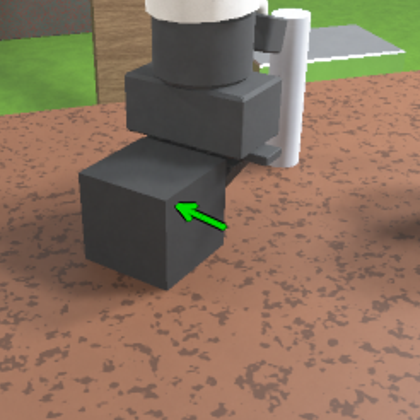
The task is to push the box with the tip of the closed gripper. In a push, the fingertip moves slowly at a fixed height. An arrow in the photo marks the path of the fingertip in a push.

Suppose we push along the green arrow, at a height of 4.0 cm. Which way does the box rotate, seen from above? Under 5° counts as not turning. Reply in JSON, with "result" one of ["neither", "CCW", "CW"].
{"result": "neither"}
